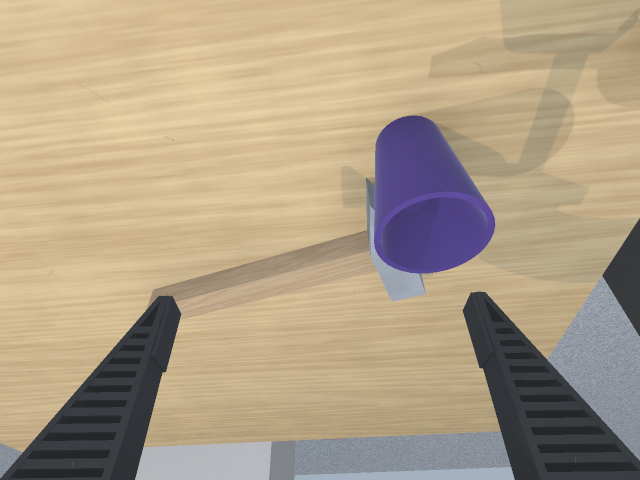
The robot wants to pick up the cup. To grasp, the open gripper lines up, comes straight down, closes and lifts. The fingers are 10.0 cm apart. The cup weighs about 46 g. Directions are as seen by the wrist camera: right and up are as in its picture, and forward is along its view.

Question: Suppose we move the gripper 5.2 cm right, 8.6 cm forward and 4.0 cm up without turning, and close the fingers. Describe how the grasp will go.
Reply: It's held firmly, and lifts cleanly.

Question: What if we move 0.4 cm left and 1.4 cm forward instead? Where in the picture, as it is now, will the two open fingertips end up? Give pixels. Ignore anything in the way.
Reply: (179, 298) and (441, 295)

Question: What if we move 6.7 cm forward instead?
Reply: (223, 283) and (418, 281)

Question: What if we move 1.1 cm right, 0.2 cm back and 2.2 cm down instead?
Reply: (207, 369) and (500, 365)
